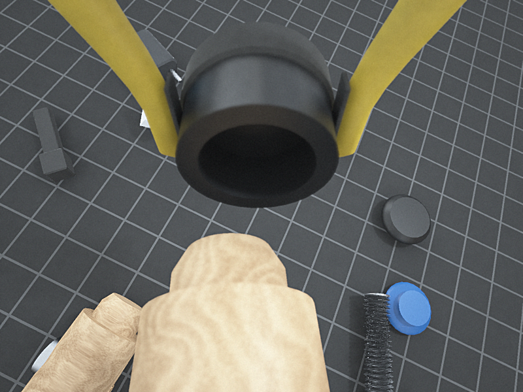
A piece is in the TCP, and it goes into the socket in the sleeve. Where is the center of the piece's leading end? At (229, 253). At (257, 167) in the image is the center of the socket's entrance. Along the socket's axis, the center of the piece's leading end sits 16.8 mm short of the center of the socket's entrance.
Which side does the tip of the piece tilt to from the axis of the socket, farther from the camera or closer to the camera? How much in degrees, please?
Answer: Farther, 3°

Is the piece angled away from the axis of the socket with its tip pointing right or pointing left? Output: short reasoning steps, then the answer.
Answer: Tip at (229, 253)
30 mm back along its center line: (230, 373)
If it were straight, that would be at (222, 374)
The difference has a component of 8.6 px right
At about 4.32 px/mm, that's 8.6 / 4.32 = 2.0 mm
Its tail end leans asin(2.0 / 30) = 4° that way, so its tip points left
Answer: Left

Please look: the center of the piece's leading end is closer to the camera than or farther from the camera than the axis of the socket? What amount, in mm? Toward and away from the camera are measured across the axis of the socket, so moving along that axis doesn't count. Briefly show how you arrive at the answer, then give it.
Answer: Tip at (229, 253), socket at (257, 167)
Gap along the axis ≈ 16.8 mm
Pushed straight in, it lands at (231, 204)
Its miss has a component of 37.3 px farther from the camera
Scale that way ≈ 1.93 px/mm
Offset = 37.3 / 1.93 = 19.3 mm
Answer: Farther, 19.3 mm

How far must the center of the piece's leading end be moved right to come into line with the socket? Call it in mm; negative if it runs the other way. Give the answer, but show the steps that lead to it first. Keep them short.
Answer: Tip at (229, 253), socket at (257, 167)
Gap along the axis ≈ 16.8 mm
Pushed straight in, it lands at (231, 204)
Its miss has a component of 23.9 px left
Scale that way ≈ 3.43 px/mm
Offset = 23.9 / 3.43 = 7.0 mm
Answer: 7.0

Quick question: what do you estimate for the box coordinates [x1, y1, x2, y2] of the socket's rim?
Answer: [197, 124, 316, 198]

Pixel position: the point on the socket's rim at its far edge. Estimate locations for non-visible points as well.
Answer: (254, 198)

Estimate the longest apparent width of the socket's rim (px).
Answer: 119 px

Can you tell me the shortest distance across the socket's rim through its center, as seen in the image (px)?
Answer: 74 px

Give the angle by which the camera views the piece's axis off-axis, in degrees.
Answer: 65°

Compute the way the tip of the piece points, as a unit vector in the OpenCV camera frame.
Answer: [-0.07, -0.80, 0.59]

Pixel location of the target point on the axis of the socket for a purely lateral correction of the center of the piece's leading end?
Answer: (257, 223)
